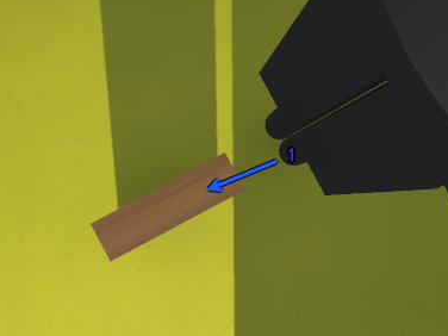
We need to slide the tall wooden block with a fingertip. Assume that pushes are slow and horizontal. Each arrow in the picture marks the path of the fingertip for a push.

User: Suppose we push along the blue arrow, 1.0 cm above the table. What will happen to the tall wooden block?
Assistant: It slides along with almost no turn.
